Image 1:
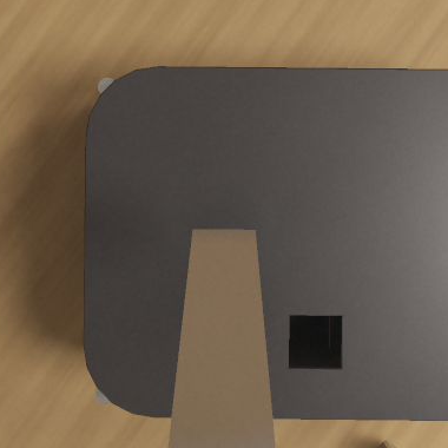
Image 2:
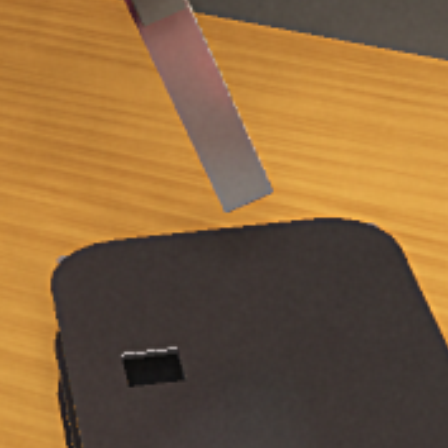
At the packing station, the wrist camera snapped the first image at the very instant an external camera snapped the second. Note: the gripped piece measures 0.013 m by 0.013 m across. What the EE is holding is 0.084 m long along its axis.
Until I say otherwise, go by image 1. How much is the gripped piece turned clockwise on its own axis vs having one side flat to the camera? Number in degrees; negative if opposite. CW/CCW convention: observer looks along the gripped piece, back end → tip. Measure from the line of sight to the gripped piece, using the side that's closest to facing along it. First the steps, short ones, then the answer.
Across its tip, its midline runs from [196, 254] to [250, 255]
Square to the camera, that would run from [196, 254] to [250, 255]
So it's rolled about 0°
So: 0

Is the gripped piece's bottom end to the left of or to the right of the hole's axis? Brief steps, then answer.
Tip at [223, 255], hole at [315, 342]
Gap along the axis ≈ 31.9 mm
Pushed straight in, it lands at [223, 236]
Its miss has a component of 91.7 px to the left
Scale that way ≈ 3.79 px/mm
Offset = 91.7 / 3.79 = 24.2 mm
So: left

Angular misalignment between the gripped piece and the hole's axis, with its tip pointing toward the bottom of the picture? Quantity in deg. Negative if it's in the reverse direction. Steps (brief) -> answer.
Tip at [223, 255]
30 mm back along its center line: [222, 344]
If it were straight, that would be at [223, 283]
The difference has a component of 64.3 px toward the bottom of the picture
At about 6.05 px/mm, that's 64.3 / 6.05 = 10.6 mm
Its back end leans asin(10.6 / 30) = 21° that way, so its tip points toward the top of the picture
So: -21

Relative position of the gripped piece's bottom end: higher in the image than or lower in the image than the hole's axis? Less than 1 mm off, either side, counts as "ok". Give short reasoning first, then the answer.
Tip at [223, 255], hole at [315, 342]
Gap along the axis ≈ 31.9 mm
Pushed straight in, it lands at [223, 236]
Its miss has a component of 105.9 px toward the top of the picture
Scale that way ≈ 3.79 px/mm
Offset = 105.9 / 3.79 = 27.9 mm
So: higher
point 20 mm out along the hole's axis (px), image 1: [328, 367]
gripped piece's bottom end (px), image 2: [245, 191]
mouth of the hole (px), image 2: [153, 367]
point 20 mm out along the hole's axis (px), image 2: [150, 297]
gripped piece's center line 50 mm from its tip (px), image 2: [169, 27]
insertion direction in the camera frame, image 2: [0.01, 0.88, 0.47]
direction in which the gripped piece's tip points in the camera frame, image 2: [0.36, 0.79, 0.49]
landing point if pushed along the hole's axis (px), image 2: [247, 300]

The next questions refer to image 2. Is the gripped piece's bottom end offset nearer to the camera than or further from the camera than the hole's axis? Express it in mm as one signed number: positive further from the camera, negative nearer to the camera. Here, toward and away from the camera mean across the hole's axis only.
28.3

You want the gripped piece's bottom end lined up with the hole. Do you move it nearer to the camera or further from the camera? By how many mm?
nearer, 28.3 mm
